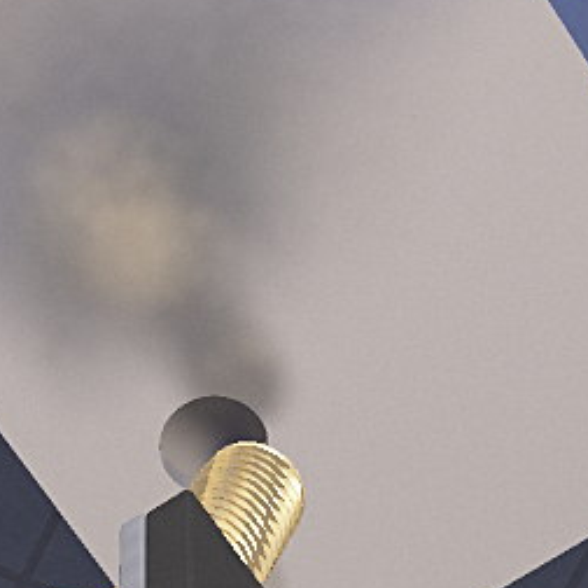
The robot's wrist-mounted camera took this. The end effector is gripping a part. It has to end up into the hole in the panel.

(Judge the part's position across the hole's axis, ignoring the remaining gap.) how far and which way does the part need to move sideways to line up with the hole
2.7 mm left
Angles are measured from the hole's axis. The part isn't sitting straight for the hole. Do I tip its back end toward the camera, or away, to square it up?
Away
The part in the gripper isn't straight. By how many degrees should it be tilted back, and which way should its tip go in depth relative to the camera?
6°, tip toward the camera
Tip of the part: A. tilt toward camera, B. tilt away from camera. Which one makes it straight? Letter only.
A
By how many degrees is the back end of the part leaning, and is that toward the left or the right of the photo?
18°, toward the left.
